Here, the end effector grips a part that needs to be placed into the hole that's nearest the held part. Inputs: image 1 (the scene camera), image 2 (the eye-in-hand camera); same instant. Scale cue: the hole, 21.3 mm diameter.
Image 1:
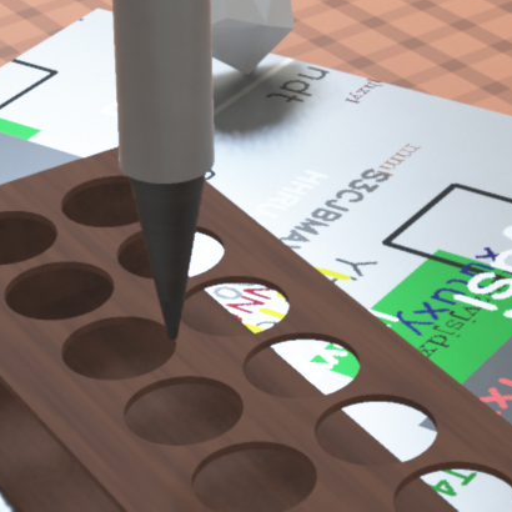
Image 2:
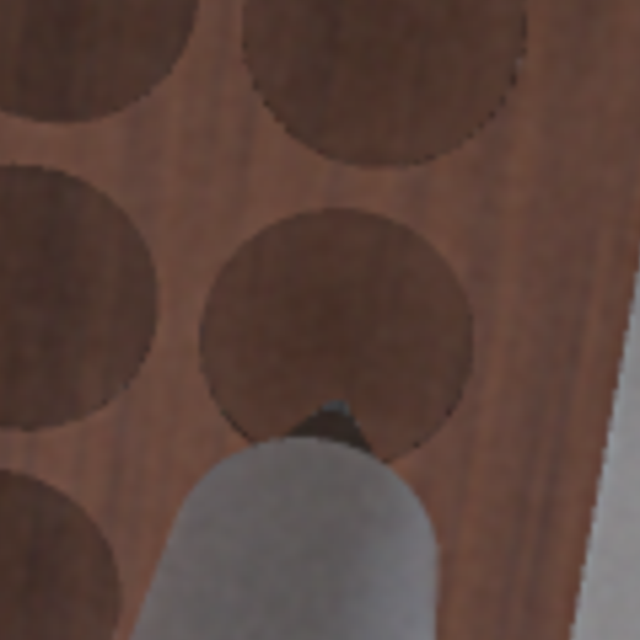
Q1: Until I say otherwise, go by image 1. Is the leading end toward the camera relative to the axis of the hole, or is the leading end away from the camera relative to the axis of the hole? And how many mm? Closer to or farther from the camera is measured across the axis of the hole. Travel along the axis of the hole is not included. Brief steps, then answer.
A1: Image 1: leading end at (172, 337), hole at (183, 410)
Image 2: leading end at (336, 409), hole at (336, 342)
Let g be the gap along the axis, d the offset away from image 1's camera, and s the offset to the right in image 1
s ≈ -0.8 mm
In image 1 it looks 12.7 mm out along the axis: 0.82 g + 0.57 d = 12.7
In image 2 it looks 4.9 mm out along the axis: 0.24 g + 0.79 d - 0.56 s = 4.9
Solving: g = 14.7 mm, d = 1.2 mm
Answer: Away, 1.2 mm
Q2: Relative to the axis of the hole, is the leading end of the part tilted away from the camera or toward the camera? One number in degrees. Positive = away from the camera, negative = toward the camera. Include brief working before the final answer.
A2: If it were straight, the part would be seen about 57° from end-on
It's seen about 60° from end-on
Its rear end leans 60 - 57 = 3° away from the camera, so its leading end points toward the camera
Answer: -3
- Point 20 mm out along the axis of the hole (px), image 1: (175, 314)
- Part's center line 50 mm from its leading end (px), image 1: (163, 76)
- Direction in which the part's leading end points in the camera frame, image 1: [0.02, 0.91, 0.40]
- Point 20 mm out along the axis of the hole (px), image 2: (337, 411)
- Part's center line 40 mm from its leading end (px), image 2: (295, 601)
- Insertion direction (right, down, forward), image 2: [0.02, -0.27, 0.96]
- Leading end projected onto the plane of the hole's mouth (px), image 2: (336, 360)
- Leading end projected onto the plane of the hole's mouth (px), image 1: (178, 406)
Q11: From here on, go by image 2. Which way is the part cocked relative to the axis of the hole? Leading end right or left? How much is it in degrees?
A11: Right, 4 deg
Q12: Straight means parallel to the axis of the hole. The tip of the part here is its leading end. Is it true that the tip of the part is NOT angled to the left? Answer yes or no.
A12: yes
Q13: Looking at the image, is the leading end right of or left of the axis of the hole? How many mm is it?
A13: 0.0 mm
